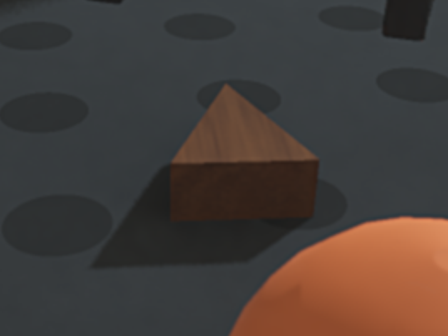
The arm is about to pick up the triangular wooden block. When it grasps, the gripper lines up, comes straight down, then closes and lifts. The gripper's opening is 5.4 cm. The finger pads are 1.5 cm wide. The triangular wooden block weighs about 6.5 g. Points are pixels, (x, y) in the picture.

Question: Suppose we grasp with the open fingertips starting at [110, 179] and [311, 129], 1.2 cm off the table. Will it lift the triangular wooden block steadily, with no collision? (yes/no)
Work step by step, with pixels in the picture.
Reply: Way in: clear.
The fingers overlap it by 0.4 cm from their tips.
Width at the pads: 3.0 cm
Once gripped, the pads press on it head-on.
Weight: about 6.5 g
Center of mass: [237, 161], 0.4 cm horizontally from the middle of where it's gripped
The pads can hold that.
Answer: yes
